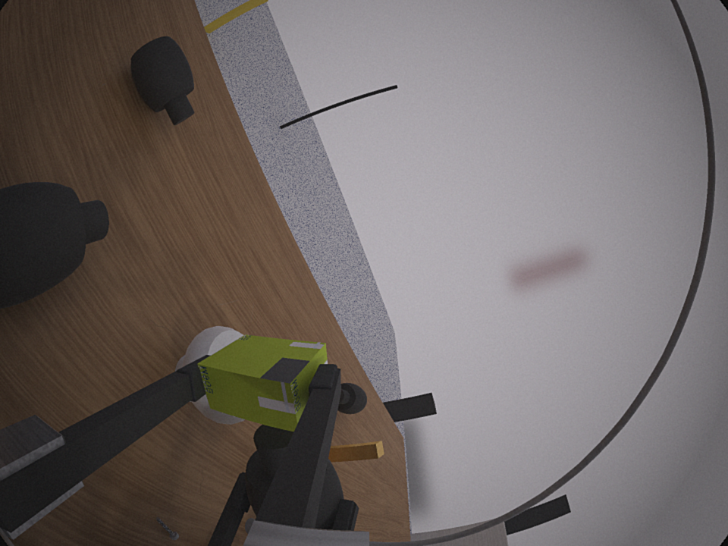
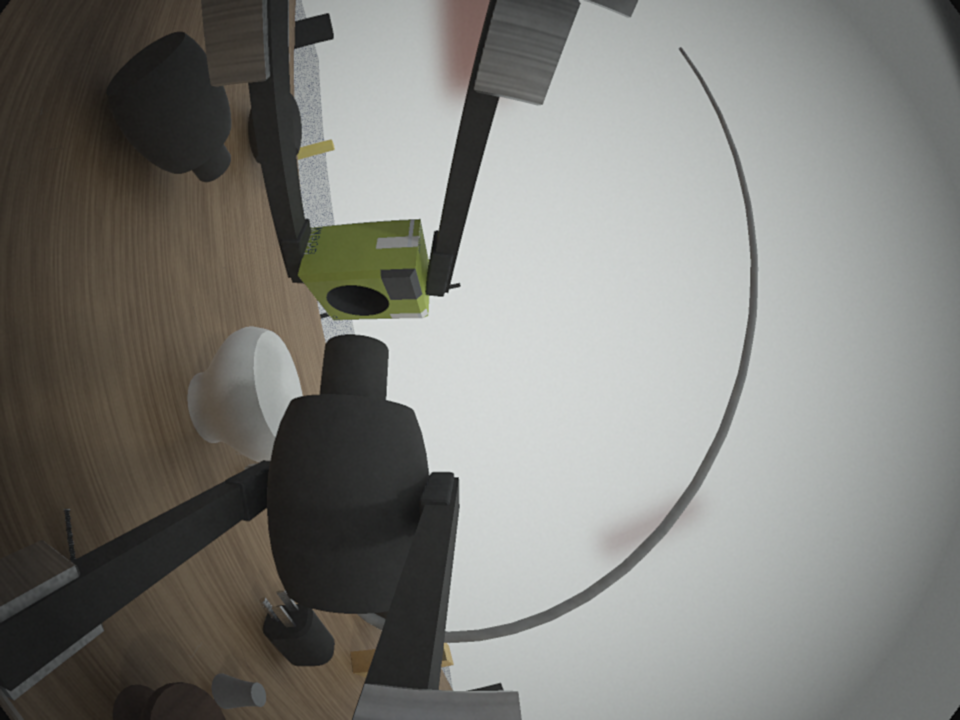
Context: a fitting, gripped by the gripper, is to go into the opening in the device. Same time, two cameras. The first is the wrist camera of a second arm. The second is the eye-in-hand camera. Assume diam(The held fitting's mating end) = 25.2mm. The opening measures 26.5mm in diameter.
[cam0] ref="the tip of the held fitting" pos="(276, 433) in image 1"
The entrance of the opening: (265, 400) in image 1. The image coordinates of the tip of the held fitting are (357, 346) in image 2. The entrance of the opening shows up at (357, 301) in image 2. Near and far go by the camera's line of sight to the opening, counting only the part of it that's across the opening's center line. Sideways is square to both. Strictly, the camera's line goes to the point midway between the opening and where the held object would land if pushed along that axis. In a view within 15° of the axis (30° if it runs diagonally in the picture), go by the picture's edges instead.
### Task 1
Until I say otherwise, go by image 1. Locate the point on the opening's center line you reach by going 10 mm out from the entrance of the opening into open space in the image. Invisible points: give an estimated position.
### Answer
(268, 416)
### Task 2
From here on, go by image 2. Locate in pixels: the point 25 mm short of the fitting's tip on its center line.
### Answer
(352, 410)
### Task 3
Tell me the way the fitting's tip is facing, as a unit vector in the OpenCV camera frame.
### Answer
[-0.02, -0.94, 0.34]
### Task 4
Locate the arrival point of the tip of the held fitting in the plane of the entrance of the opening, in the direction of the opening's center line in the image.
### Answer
(363, 300)
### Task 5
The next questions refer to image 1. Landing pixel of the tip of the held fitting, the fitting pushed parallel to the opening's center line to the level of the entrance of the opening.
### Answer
(269, 402)
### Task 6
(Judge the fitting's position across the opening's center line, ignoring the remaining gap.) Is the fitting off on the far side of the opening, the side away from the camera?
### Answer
No
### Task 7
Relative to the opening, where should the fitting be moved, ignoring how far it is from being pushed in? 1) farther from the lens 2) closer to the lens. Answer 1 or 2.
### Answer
1
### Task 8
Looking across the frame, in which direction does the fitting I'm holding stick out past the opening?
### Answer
To the right.
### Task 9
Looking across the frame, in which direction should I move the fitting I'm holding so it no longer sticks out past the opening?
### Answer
To the left.
